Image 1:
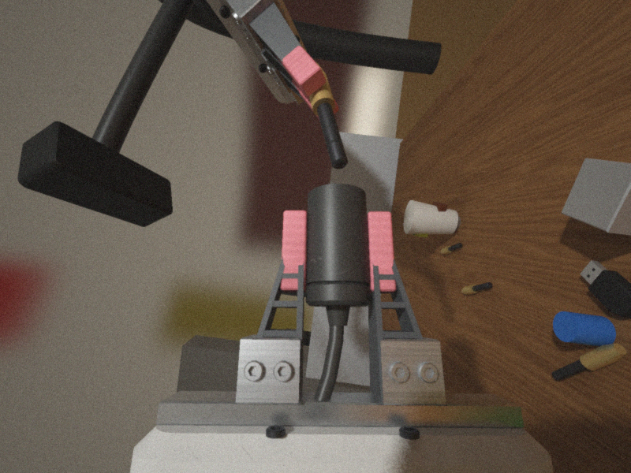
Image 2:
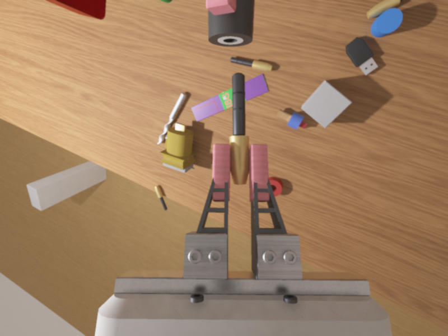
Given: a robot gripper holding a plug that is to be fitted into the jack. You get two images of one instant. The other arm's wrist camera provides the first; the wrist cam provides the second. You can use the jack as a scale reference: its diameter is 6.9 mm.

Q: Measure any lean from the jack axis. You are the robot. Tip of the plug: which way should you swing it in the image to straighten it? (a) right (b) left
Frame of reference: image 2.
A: a
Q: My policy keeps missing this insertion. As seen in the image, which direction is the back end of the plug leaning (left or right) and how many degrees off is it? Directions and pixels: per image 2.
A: Right, 2 degrees
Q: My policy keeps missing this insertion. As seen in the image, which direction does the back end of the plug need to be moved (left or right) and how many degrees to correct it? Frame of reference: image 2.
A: Left, 2 degrees
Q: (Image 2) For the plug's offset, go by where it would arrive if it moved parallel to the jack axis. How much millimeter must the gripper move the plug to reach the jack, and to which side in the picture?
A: 4 mm to the left
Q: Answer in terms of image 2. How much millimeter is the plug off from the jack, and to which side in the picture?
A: 4 mm to the right
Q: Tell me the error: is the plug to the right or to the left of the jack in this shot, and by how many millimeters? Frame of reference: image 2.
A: To the right, 4 millimeters
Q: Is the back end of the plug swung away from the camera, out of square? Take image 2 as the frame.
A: No
